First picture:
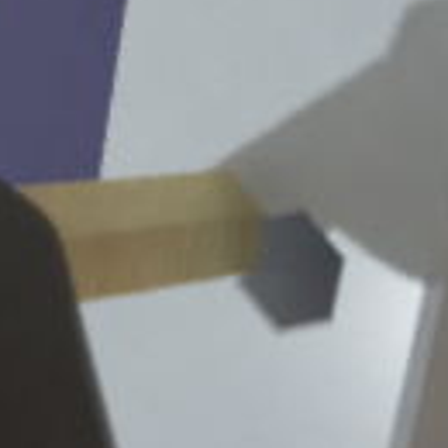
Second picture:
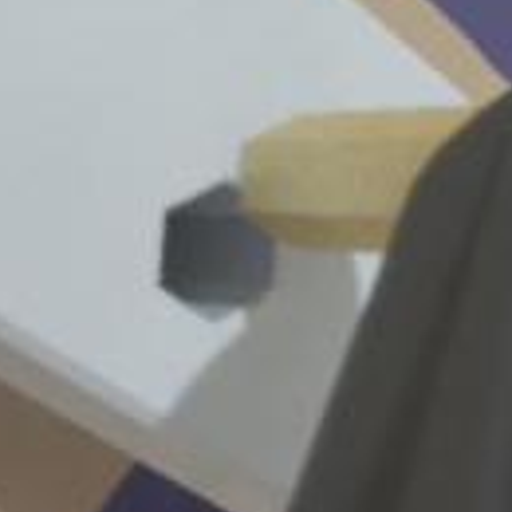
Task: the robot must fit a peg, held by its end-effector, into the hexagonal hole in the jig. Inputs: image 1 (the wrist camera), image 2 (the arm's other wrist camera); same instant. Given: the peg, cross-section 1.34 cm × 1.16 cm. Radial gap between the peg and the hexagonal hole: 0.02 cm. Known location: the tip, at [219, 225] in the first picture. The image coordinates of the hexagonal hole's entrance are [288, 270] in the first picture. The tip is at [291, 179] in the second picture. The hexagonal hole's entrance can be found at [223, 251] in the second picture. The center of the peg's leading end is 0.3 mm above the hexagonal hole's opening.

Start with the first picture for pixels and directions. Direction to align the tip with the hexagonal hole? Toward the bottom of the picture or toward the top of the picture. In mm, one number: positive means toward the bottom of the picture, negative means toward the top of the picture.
6.3
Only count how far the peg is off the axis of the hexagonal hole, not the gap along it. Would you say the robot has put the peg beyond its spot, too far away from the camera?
Yes
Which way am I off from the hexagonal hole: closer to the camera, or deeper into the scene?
Deeper into the scene.
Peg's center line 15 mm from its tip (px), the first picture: [131, 237]
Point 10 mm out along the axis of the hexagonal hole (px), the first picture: [231, 283]
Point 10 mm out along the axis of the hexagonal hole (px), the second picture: [276, 255]
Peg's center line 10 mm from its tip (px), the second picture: [348, 180]
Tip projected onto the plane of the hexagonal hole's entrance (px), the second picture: [290, 179]
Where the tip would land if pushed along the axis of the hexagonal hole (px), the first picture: [220, 225]
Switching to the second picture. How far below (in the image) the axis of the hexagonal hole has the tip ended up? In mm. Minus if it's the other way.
-7.2
